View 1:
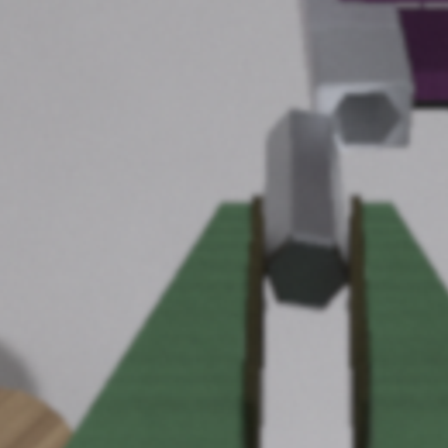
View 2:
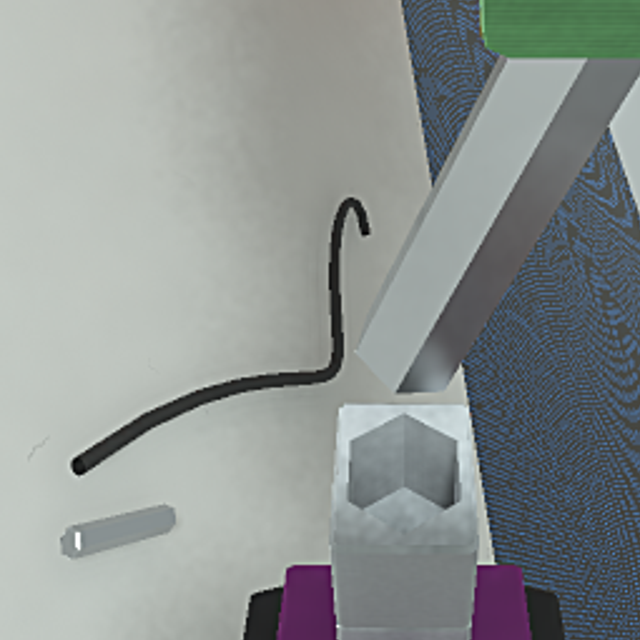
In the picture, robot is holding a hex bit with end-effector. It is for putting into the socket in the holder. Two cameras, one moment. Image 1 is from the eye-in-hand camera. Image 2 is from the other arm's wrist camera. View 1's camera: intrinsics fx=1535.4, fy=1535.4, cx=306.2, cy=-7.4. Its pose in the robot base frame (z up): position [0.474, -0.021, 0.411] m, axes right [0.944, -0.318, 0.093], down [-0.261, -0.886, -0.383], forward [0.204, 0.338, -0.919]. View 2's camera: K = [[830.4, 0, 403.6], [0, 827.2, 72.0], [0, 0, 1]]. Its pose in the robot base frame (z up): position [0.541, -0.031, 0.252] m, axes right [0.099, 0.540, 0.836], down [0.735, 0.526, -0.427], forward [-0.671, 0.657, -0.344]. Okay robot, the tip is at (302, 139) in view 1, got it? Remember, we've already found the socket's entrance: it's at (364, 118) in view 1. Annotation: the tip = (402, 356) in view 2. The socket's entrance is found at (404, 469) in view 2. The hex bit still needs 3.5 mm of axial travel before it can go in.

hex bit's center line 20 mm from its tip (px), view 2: (495, 191)
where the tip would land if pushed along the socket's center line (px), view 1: (300, 122)
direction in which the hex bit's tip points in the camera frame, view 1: [-0.01, -0.23, 0.97]
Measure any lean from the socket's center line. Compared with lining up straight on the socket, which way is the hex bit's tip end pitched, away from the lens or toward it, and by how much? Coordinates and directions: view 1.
Away from the lens, 22°
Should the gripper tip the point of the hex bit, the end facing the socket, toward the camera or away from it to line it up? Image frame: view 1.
Toward the camera
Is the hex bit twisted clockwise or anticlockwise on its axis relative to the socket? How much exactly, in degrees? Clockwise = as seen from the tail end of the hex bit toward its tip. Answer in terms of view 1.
11° clockwise
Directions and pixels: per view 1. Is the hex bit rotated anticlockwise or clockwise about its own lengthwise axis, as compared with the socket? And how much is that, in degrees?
11° clockwise
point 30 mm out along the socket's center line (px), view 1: (390, 277)
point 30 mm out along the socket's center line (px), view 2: (404, 199)
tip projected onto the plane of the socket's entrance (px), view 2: (402, 380)
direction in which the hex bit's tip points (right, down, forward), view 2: [-0.36, 0.81, 0.47]
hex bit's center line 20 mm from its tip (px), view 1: (304, 192)
